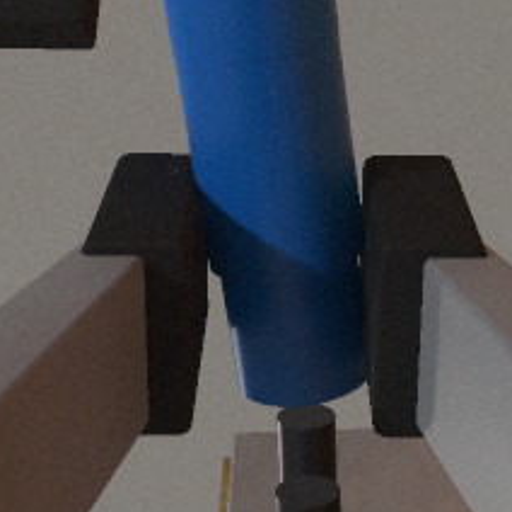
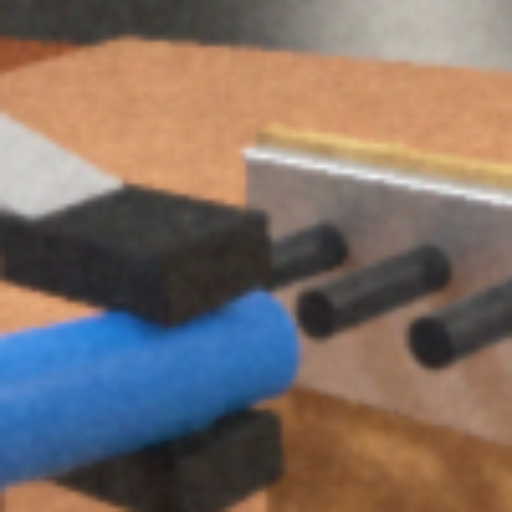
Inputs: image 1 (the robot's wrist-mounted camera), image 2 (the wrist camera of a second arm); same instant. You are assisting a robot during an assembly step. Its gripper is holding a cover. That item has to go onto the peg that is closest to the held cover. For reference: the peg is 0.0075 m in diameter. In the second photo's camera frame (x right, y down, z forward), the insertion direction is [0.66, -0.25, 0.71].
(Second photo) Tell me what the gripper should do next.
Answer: Swing the cover's tail end 5 degrees down in the image and 3 degrees away from the camera, pivoting on its leading end. Shift the cover 1 mm up in the image and 1 mm away from the camera. Then slide it straight on.
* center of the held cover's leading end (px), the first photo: (305, 378)
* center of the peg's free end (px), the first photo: (307, 490)
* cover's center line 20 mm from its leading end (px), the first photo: (280, 208)
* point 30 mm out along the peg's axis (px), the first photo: (298, 243)
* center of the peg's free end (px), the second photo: (315, 314)
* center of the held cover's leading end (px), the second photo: (257, 344)
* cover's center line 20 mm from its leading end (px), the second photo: (151, 372)
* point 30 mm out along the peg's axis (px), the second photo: (163, 375)
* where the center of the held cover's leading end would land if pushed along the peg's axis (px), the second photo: (322, 317)
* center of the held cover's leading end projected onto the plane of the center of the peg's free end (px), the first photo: (309, 485)
